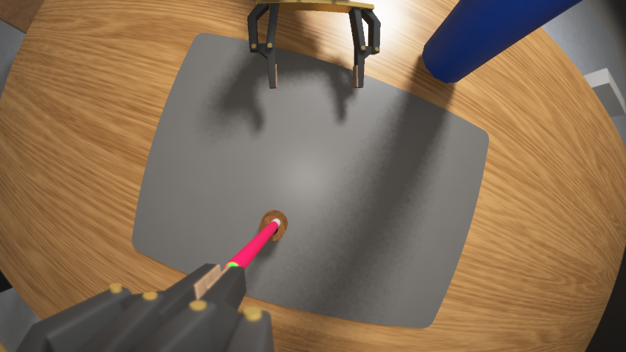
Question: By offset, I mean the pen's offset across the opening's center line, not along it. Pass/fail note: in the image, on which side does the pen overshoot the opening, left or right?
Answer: Right
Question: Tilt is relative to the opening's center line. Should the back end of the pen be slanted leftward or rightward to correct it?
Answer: It should be slanted rightward.
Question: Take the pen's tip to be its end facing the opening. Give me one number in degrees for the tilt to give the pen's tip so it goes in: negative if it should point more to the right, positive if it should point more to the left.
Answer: +5°
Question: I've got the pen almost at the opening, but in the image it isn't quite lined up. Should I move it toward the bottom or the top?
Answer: bottom
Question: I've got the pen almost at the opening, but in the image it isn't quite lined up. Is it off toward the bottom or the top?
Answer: top
